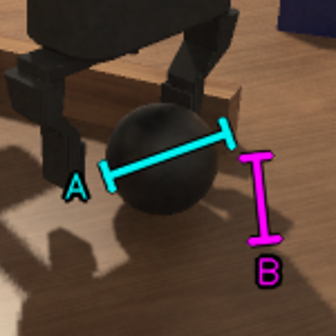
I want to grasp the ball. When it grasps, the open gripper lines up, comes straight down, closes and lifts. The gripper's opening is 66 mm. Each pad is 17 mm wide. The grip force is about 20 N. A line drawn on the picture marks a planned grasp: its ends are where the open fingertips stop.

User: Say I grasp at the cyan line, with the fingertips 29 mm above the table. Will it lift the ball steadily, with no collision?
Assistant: Yes
